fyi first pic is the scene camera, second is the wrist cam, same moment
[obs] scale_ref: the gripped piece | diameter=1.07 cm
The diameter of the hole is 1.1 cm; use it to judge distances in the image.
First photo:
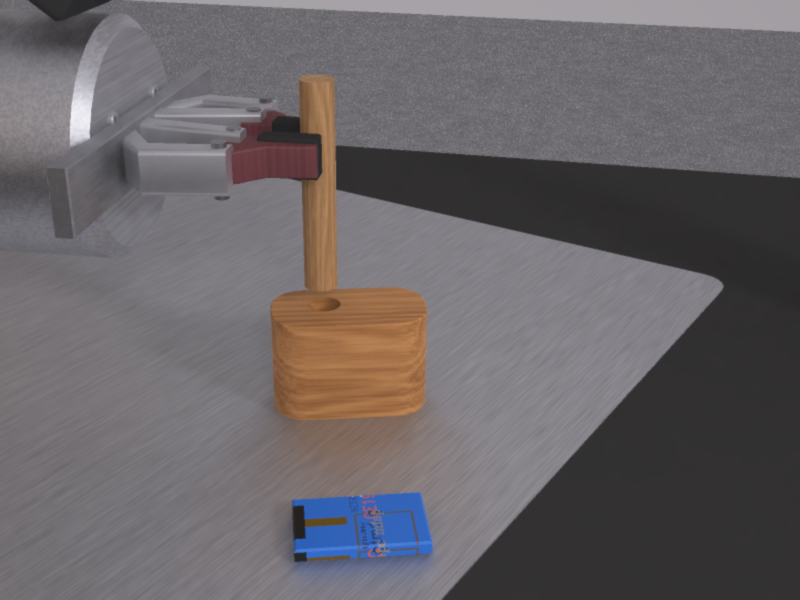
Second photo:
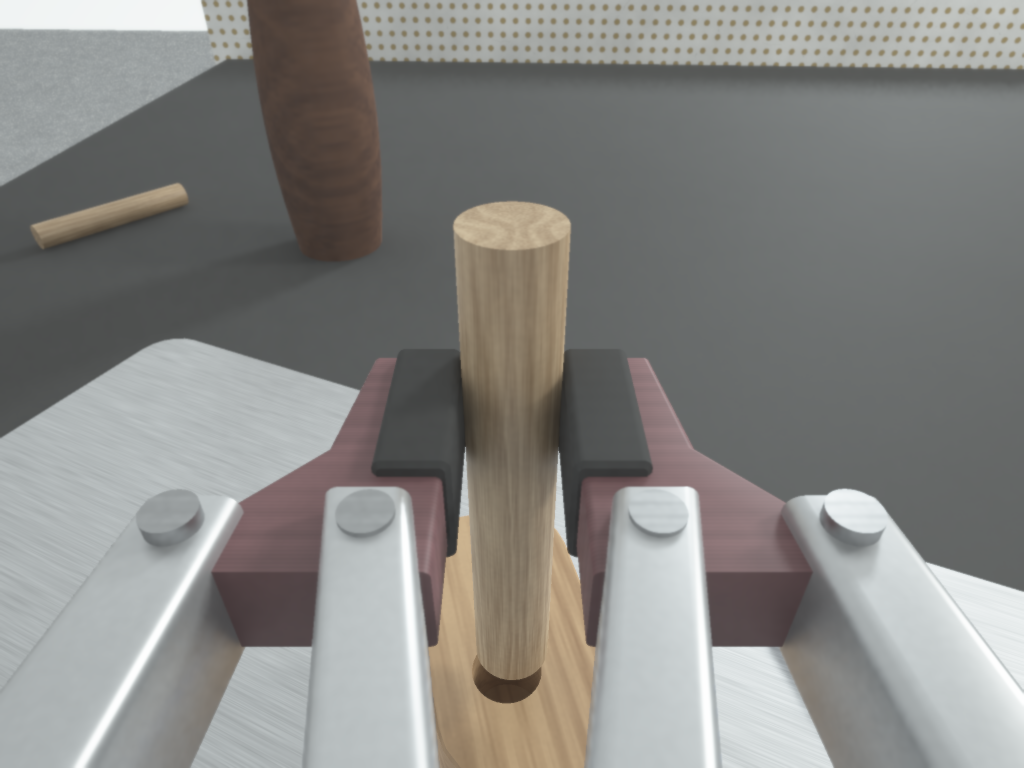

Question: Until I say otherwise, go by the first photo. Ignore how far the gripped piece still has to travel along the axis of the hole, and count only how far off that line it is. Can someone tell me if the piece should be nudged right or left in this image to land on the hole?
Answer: It should be nudged right.

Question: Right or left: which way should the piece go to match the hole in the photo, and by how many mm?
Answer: Right, 1 mm

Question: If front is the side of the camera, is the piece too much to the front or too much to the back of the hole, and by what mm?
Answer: Too much to the front, 1 mm.

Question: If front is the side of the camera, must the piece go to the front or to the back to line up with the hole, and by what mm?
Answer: To the back, 1 mm.
